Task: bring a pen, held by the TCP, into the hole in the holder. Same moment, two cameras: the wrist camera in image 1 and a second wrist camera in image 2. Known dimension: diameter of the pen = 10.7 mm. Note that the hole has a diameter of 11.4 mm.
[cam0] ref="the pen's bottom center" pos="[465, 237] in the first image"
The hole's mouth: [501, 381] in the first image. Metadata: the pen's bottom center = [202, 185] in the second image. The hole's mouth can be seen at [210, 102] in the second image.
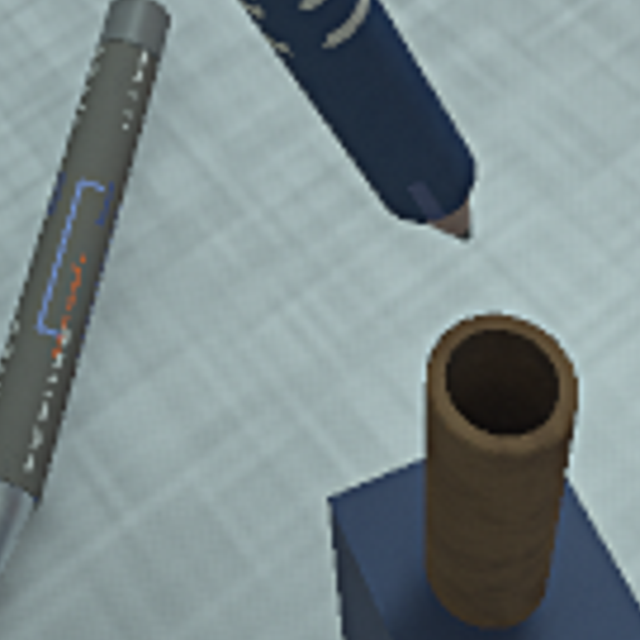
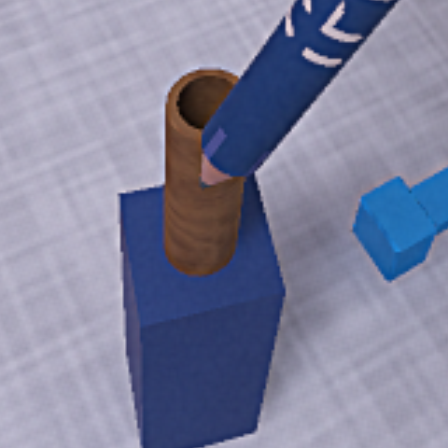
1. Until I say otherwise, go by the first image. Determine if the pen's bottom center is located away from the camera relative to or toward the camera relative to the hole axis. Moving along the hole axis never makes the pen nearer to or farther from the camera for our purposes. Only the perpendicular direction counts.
away
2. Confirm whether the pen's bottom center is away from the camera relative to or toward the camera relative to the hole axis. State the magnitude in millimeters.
16 mm away
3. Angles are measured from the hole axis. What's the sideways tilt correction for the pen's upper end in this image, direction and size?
Right, 18°
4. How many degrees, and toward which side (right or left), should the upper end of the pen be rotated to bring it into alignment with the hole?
18° to the right
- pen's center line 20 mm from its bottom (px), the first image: [407, 148]
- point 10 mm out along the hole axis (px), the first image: [505, 337]
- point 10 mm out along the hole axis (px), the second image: [212, 69]
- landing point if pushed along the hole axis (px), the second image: [202, 186]
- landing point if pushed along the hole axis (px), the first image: [465, 238]
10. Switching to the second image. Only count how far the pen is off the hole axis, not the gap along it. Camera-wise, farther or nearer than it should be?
Nearer
